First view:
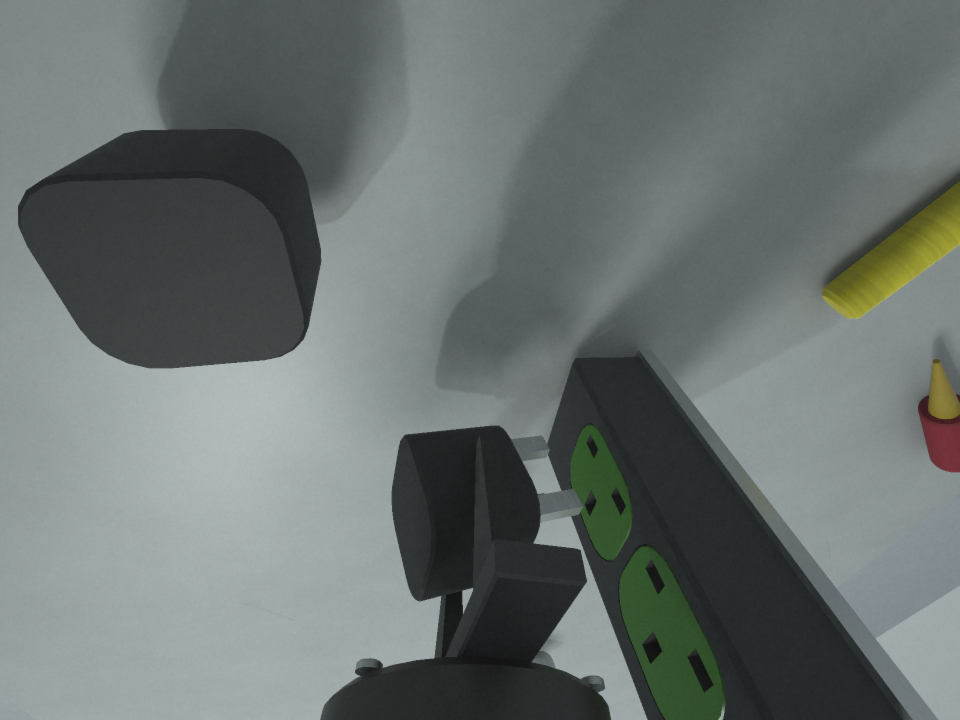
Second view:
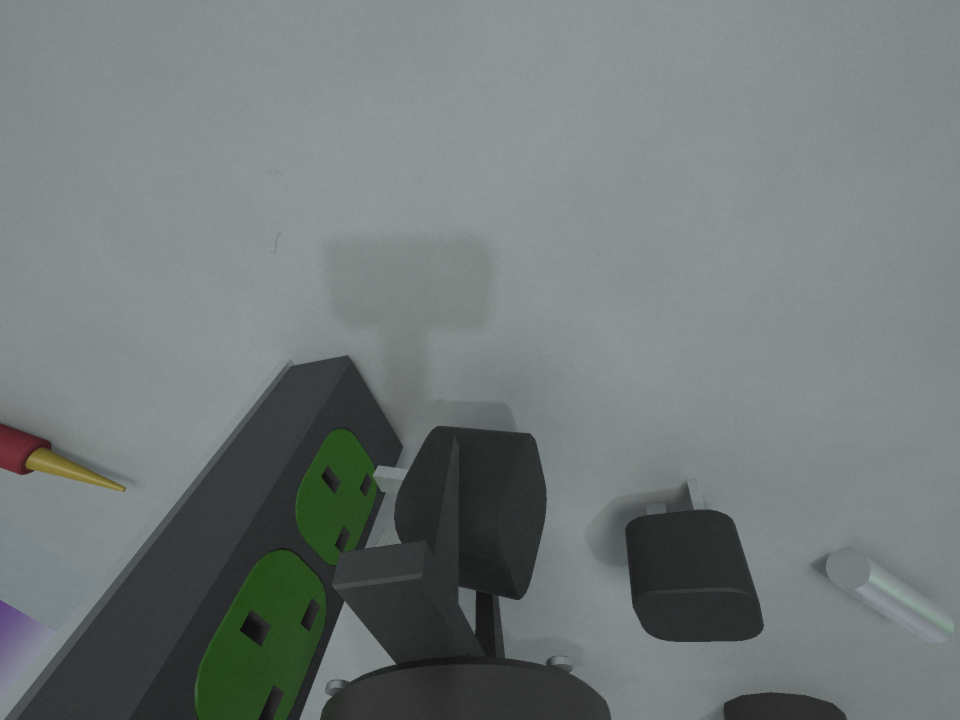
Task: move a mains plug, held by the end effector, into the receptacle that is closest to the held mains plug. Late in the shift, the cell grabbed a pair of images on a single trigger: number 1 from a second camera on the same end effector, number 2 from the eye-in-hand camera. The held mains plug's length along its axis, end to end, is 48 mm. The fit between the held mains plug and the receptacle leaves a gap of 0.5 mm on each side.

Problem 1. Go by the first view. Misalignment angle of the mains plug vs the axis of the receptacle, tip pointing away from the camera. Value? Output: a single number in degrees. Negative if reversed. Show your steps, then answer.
Tip at (551, 491)
30 mm back along its center line: (466, 506)
If it were straight, that would be at (461, 498)
The difference has a component of 2.9 px nearer to the camera
At about 0.54 px/mm, that's 2.9 / 0.54 = 5.4 mm
Its back end leans asin(5.4 / 30) = 10° that way, so its tip points further from the camera
Answer: 10
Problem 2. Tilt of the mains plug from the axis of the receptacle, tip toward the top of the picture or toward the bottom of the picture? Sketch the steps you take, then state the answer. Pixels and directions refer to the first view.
Tip at (551, 491)
30 mm back along its center line: (466, 506)
If it were straight, that would be at (461, 498)
The difference has a component of 8.0 px toward the bottom of the picture
At about 3.39 px/mm, that's 8.0 / 3.39 = 2.4 mm
Its back end leans asin(2.4 / 30) = 5° that way, so its tip points toward the top of the picture
Answer: Up
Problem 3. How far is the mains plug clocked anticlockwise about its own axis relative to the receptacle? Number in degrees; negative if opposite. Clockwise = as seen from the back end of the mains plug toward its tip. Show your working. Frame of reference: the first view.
Across its tip, its midline runs from (533, 458) to (571, 528)
Matched to the receptacle, that would run from (533, 458) to (571, 528)
So it's rolled about 0°
Answer: 0
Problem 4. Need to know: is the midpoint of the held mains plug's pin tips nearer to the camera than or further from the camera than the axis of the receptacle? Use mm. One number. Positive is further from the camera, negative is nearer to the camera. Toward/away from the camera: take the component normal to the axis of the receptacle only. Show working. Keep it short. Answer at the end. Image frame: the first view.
The first view: tip at (551, 491), receptacle at (596, 489)
The second view: tip at (386, 493), receptacle at (342, 493)
Let g be the gap along the axis, d the offset away from the first view's camera, and s the offset downward in the first view
s ≈ -0.8 mm
In the first view it looks 14.4 mm out along the axis: 0.9 g + 0.43 d = 14.4
In the second view it looks 0.9 mm across the axis (down is positive): -0.96 d + 0.28 s = 0.9
Solving: g = 16.6 mm, d = -1.2 mm
Answer: -1.2
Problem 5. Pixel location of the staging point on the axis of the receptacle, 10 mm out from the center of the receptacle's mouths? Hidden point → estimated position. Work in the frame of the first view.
(568, 492)
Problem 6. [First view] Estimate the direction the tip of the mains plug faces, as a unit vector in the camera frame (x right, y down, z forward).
[0.92, -0.04, 0.40]
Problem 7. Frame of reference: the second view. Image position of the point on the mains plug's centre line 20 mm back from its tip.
(441, 501)
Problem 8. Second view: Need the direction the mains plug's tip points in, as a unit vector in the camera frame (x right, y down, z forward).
[-0.92, -0.02, 0.38]
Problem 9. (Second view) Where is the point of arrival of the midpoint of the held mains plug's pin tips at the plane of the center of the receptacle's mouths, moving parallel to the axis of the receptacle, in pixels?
(344, 496)
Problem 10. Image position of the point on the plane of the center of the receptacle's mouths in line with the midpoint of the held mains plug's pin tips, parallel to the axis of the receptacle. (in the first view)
(597, 487)
